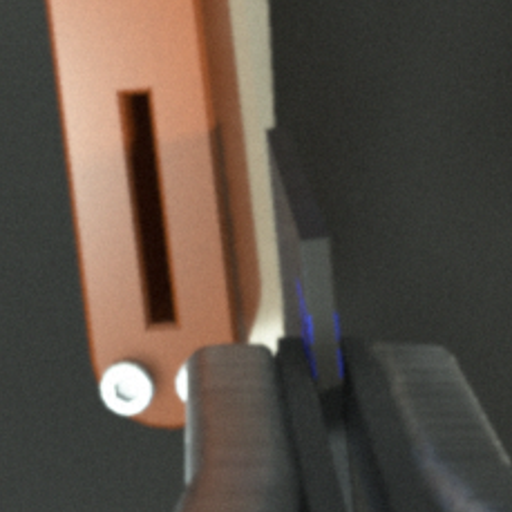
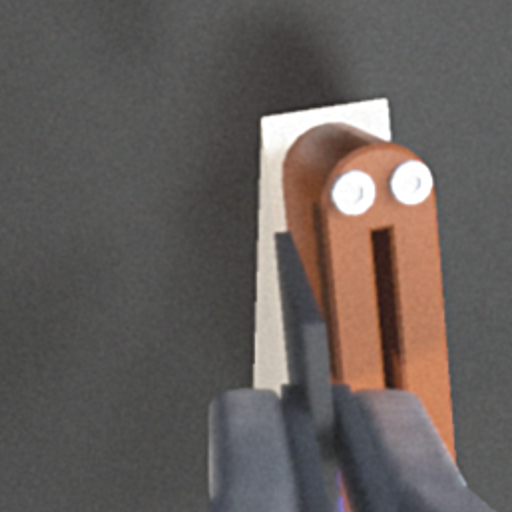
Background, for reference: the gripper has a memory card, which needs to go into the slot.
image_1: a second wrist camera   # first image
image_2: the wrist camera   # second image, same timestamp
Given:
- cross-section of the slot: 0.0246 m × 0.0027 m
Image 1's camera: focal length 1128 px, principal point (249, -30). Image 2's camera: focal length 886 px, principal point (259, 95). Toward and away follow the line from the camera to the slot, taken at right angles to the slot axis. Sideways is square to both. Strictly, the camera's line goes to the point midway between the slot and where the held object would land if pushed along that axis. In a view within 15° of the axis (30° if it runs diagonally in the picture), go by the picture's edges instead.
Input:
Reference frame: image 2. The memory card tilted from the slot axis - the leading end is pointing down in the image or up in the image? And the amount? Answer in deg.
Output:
Down, 1 deg
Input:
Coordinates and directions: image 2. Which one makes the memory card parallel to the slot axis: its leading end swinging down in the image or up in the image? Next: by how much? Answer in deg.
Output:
Up, 1 deg
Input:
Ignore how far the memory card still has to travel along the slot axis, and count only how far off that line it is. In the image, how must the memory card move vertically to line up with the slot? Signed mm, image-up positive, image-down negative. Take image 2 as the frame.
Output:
-1.9 mm
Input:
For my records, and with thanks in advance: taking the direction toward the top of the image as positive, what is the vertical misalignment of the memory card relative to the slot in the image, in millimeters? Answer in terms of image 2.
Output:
+1.9 mm
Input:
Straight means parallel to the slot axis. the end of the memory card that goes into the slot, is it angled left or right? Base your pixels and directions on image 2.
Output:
right
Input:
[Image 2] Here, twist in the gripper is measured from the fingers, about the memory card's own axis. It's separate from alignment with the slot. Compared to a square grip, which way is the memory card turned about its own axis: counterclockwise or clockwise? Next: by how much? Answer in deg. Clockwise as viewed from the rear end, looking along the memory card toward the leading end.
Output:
Counterclockwise, 7 deg
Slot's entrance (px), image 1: (148, 210)
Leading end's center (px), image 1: (287, 244)
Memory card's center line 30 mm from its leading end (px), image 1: (327, 388)
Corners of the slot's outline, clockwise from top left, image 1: (121, 95), (147, 92), (175, 324), (150, 326)
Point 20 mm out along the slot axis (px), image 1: (100, 280)
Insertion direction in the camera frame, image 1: [0.12, -0.09, 0.99]
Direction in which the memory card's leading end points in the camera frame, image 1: [-0.06, -0.11, 0.99]
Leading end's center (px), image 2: (290, 323)
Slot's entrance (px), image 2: (389, 318)
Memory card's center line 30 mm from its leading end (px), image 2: (322, 441)
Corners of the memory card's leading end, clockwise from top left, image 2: (273, 232), (290, 230), (307, 412), (291, 414)
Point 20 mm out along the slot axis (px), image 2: (457, 383)
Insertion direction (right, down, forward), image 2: [-0.25, -0.13, 0.96]
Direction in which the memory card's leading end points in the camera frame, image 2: [-0.06, -0.11, 0.99]
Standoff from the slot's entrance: 3.1 mm
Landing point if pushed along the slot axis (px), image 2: (284, 314)
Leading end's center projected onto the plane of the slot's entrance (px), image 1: (289, 234)
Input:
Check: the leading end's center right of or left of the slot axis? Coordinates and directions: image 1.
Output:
Right
